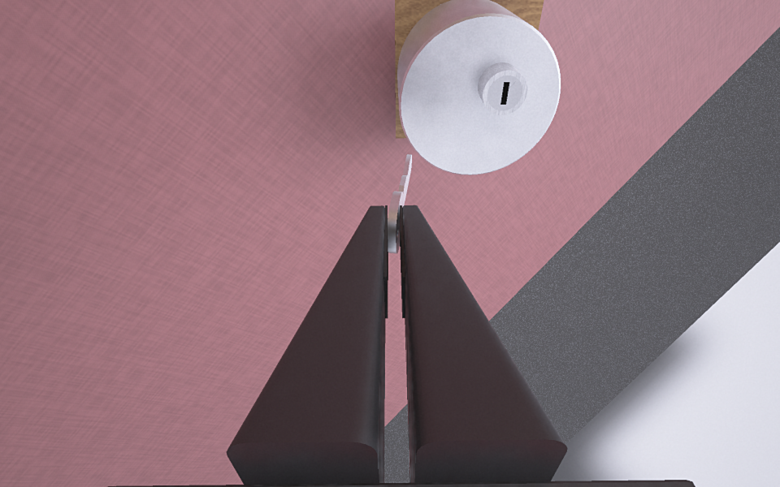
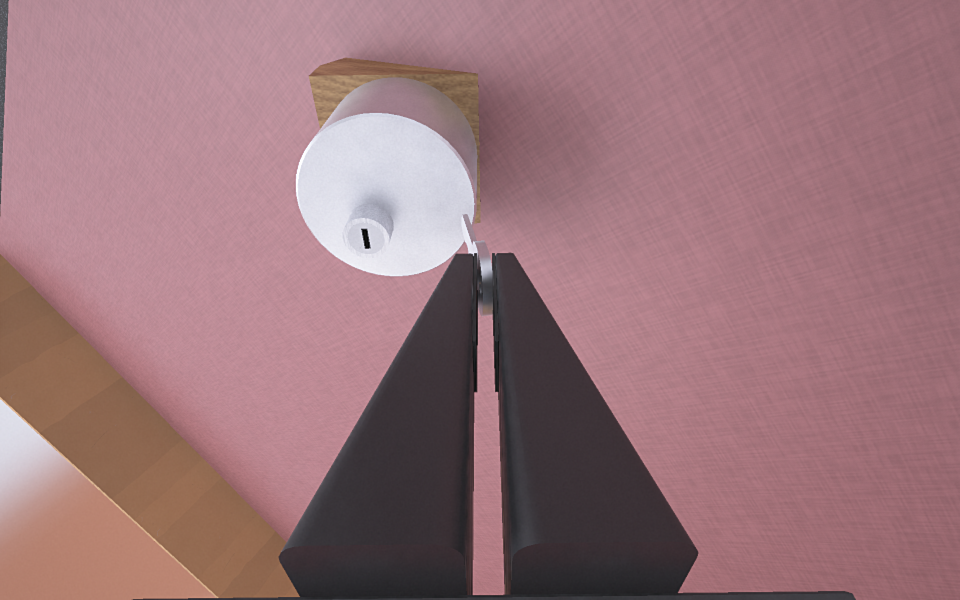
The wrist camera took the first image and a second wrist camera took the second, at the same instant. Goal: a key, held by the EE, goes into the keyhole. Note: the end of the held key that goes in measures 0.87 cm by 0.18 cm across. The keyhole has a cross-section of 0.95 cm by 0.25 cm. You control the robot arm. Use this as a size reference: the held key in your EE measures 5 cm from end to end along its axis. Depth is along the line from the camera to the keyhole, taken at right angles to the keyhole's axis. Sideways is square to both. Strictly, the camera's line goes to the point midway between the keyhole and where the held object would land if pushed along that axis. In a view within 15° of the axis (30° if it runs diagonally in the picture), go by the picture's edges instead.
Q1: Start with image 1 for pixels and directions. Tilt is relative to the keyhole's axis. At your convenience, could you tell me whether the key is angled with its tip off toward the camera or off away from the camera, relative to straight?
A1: Toward

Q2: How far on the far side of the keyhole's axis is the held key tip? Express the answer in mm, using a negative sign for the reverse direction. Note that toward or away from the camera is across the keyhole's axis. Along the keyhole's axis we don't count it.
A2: 1

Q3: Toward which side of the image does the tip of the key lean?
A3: Right

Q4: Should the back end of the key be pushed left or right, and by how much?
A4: Right, 11°
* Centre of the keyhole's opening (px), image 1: [505, 93]
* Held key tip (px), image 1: [409, 157]
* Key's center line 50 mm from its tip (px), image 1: [391, 241]
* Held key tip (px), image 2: [464, 222]
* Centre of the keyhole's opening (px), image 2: [366, 238]
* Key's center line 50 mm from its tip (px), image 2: [488, 295]
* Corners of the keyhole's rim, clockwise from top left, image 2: [361, 228], [367, 228], [370, 248], [364, 248]
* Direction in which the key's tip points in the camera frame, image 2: [-0.16, -0.51, 0.85]
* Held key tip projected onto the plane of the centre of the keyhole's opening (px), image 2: [465, 195]
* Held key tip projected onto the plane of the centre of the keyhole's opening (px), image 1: [408, 136]
